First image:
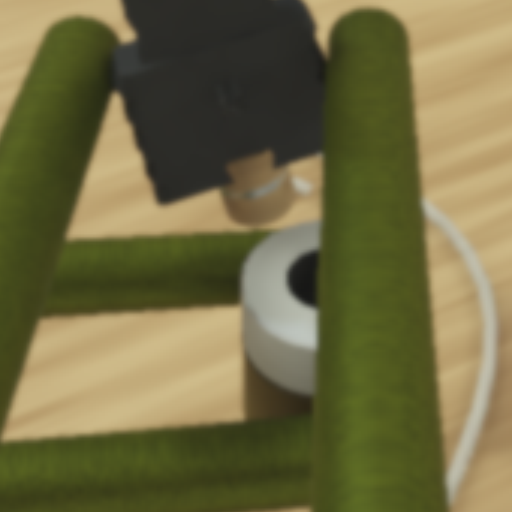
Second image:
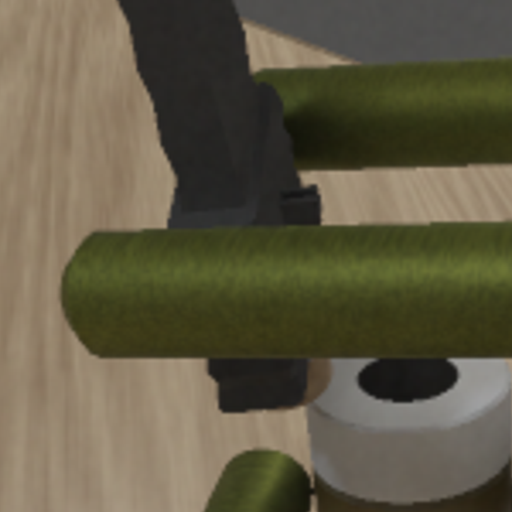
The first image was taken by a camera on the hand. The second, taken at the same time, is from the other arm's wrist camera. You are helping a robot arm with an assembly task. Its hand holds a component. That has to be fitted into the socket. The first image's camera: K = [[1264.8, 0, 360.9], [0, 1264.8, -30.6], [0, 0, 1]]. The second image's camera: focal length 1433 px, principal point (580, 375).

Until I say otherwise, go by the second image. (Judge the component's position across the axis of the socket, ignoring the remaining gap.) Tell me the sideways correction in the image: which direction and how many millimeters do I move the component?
Right, 12 mm
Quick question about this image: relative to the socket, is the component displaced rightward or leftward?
It's displaced leftward.
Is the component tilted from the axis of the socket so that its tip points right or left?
right
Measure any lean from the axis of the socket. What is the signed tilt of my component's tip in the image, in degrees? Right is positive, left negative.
6.2°
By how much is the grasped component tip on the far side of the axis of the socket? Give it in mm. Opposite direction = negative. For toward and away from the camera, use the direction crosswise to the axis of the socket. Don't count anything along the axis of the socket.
-5
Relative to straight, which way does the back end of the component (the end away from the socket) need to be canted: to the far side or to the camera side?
Far side
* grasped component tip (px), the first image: (261, 203)
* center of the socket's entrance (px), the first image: (328, 278)
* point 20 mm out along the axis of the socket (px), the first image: (333, 153)
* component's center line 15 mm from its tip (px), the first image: (233, 110)
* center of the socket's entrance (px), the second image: (408, 376)
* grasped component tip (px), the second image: (287, 380)
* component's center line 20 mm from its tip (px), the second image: (241, 215)
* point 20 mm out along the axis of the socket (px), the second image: (395, 197)
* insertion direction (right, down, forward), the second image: [0.00, 0.87, 0.49]
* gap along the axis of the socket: 3 mm
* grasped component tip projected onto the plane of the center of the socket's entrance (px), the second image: (290, 409)
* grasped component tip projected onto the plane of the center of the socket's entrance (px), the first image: (261, 222)
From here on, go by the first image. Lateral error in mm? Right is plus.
-8 mm
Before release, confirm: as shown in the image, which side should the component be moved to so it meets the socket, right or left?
Right
